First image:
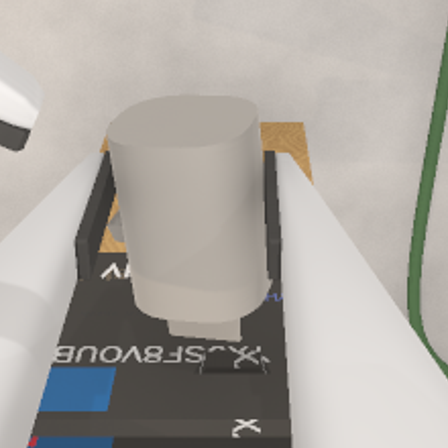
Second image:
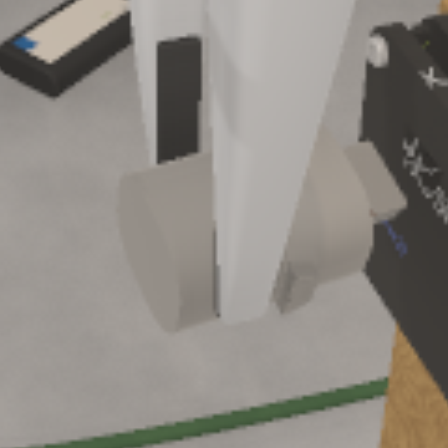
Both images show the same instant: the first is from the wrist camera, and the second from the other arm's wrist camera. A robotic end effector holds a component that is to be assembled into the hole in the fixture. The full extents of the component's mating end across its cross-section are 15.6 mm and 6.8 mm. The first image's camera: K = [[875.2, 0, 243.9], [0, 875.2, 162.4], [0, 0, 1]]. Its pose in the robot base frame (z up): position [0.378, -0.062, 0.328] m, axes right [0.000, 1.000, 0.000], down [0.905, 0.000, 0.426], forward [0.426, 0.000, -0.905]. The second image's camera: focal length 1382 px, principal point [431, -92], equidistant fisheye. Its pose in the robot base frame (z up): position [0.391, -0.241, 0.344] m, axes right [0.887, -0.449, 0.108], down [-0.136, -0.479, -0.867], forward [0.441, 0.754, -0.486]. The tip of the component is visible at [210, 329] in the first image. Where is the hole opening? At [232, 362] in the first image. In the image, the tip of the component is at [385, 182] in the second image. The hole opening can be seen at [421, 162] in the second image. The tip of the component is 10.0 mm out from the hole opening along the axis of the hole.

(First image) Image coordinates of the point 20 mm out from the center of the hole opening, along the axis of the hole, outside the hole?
[231, 284]
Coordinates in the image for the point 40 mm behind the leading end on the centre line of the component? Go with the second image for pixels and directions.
[189, 242]
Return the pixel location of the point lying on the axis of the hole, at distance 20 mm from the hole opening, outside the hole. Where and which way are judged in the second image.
[325, 184]
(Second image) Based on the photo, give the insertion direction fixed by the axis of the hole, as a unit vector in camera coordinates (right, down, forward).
[0.89, -0.14, 0.44]
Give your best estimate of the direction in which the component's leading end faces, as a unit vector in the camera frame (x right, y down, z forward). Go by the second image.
[0.84, -0.18, 0.51]
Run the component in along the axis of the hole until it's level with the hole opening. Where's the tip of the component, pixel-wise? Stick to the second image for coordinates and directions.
[433, 170]
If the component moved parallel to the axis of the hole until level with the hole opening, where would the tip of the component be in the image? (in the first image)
[210, 367]
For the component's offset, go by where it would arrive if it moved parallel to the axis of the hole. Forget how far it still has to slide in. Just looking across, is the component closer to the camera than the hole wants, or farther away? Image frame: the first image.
closer
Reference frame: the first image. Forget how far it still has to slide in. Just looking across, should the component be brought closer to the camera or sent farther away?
farther away
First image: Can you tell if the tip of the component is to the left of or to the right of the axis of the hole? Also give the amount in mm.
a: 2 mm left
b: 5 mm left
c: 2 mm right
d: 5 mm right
b
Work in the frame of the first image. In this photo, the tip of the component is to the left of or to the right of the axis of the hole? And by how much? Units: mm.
left, 5 mm
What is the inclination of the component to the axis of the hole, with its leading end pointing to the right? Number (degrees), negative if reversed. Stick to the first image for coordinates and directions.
5
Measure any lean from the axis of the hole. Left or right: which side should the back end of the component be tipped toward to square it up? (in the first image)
Right
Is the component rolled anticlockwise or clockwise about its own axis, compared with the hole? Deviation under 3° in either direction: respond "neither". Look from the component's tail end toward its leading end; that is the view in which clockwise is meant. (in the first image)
clockwise
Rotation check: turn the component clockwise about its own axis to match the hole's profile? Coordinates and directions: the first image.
no
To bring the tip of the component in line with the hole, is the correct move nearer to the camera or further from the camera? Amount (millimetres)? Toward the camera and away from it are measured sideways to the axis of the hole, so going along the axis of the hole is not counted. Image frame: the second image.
further, 4 mm
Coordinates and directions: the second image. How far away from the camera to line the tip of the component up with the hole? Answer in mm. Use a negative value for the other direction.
4
